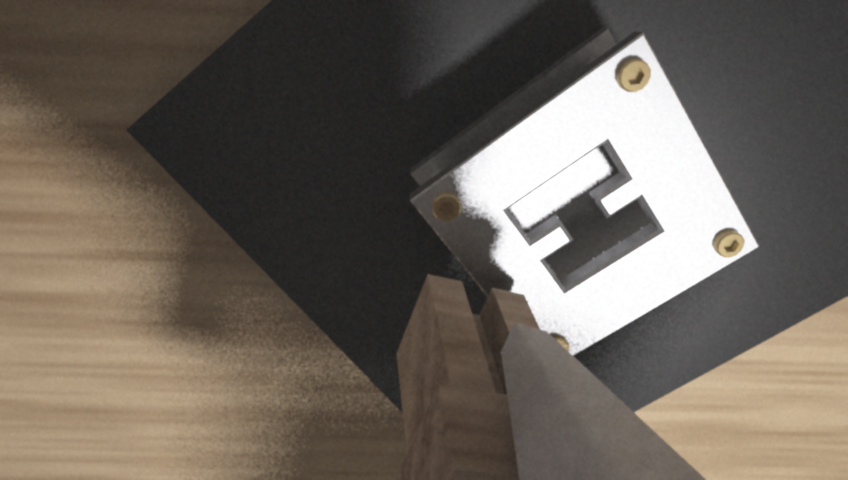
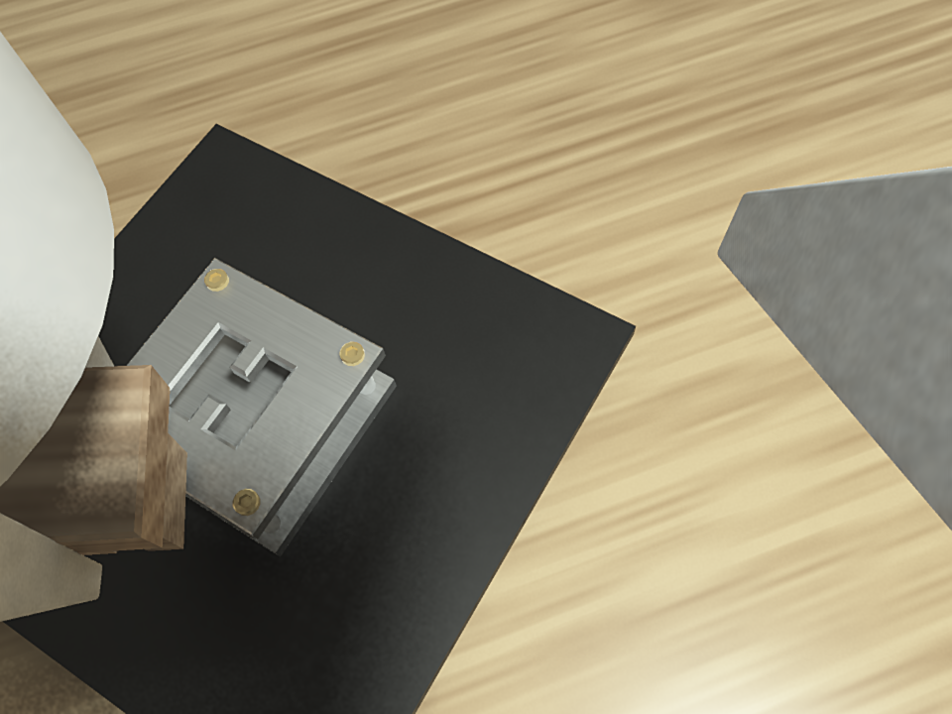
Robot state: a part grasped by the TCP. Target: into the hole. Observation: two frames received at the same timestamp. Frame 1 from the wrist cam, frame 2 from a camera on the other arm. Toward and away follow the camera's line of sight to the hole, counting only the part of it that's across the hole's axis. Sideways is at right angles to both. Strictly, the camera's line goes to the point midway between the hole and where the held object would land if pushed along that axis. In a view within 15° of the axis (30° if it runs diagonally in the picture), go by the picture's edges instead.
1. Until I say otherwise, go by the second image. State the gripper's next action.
Swing the part's back end 8° left and 5° up in the image, pivoting on its leading end. Roll it 35° clockwise, as seen from its back end. Move the part 16.1 mm right and 31.3 mm up in the image. Then slide it straight in.

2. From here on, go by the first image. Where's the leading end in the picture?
[459, 324]

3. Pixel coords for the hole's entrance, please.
[584, 220]

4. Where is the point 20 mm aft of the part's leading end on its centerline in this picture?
[477, 392]

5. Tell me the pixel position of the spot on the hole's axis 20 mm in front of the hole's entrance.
[617, 261]

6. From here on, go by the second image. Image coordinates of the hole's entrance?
[226, 384]

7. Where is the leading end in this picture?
[135, 502]

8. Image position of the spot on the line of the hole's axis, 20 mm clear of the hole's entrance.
[198, 350]

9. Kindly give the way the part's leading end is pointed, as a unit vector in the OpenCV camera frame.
[-0.09, 0.34, 0.94]

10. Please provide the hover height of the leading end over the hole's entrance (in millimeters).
4.4

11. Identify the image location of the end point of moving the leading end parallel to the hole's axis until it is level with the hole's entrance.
[143, 507]

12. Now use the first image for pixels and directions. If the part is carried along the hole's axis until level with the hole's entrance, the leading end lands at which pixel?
[457, 314]

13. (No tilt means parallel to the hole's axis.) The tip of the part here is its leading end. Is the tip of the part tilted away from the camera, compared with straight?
No

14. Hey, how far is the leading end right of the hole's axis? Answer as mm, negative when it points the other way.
-33.6

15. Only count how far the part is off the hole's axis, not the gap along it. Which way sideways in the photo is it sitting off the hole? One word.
left
